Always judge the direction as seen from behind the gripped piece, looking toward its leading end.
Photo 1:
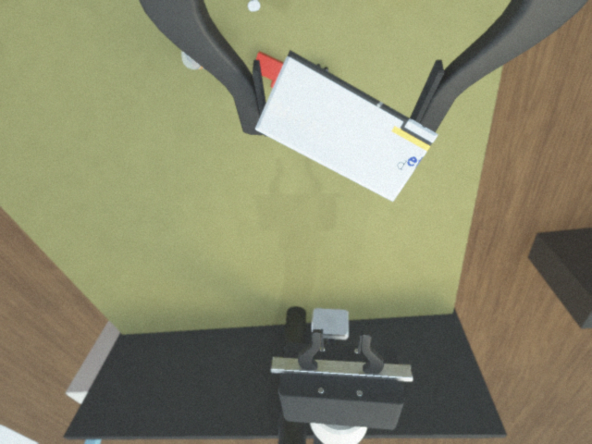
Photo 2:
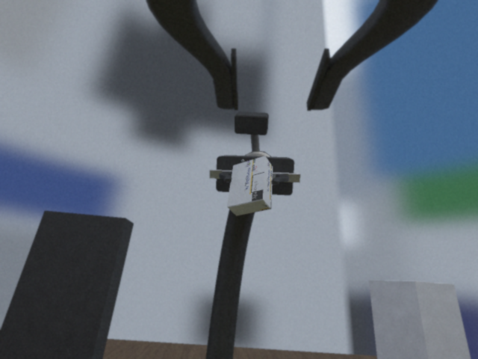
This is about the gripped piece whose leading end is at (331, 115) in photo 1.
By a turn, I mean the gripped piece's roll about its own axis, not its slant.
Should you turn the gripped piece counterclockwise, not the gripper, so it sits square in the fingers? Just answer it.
Yes
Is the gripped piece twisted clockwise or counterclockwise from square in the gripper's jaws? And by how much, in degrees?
Clockwise, 26.7 degrees
